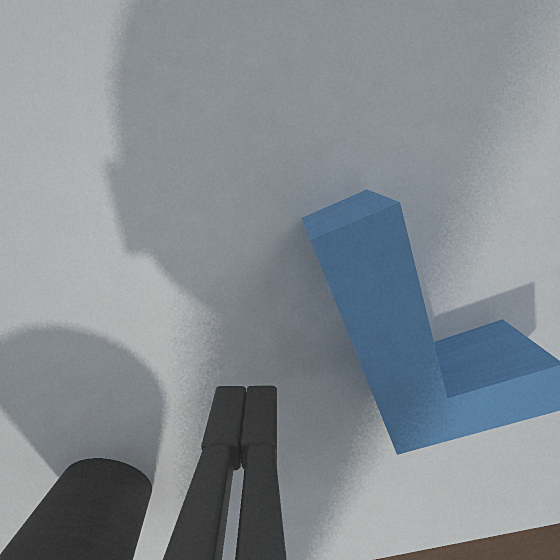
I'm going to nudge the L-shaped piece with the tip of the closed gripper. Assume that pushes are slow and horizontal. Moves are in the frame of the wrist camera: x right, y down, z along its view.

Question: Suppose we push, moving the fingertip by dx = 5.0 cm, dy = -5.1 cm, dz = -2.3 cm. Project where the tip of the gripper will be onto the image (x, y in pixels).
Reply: (427, 240)

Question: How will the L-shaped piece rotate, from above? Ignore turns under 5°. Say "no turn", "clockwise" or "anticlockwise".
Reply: clockwise

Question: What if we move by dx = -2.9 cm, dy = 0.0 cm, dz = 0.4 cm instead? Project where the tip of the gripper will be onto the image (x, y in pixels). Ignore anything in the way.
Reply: (169, 392)

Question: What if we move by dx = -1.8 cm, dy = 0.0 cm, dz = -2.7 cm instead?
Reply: (160, 444)
